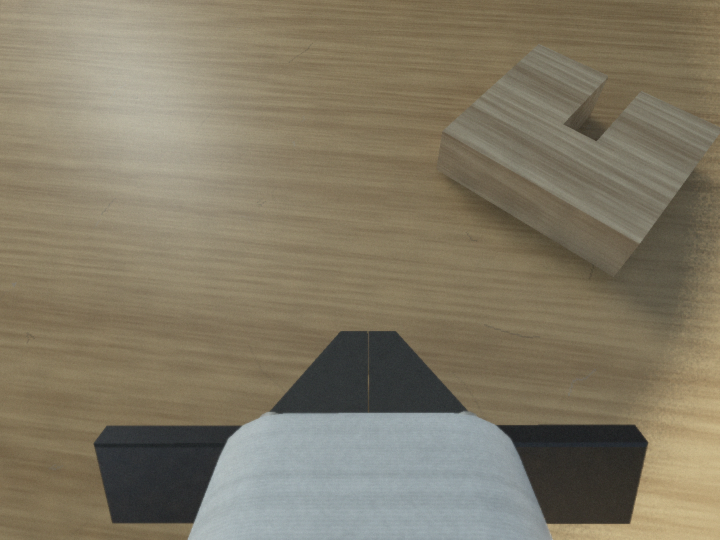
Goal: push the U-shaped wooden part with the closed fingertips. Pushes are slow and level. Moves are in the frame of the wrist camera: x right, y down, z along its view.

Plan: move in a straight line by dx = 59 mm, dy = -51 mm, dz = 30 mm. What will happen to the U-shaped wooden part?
It slides along with almost no turn.

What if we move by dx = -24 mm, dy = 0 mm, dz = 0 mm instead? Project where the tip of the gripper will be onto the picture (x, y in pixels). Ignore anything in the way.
(283, 341)

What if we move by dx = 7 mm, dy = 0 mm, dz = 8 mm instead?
(389, 337)

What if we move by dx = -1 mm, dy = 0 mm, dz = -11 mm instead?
(364, 347)
